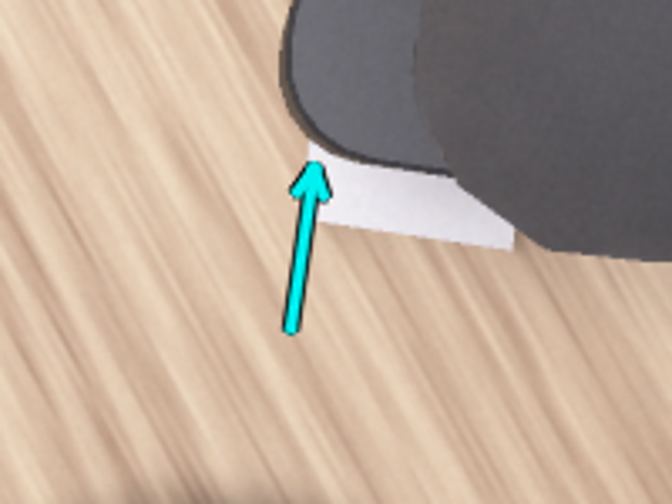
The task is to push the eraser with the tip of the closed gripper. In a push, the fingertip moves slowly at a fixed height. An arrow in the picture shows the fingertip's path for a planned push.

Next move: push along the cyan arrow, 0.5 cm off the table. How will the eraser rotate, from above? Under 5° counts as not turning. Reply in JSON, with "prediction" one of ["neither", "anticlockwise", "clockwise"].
{"prediction": "clockwise"}
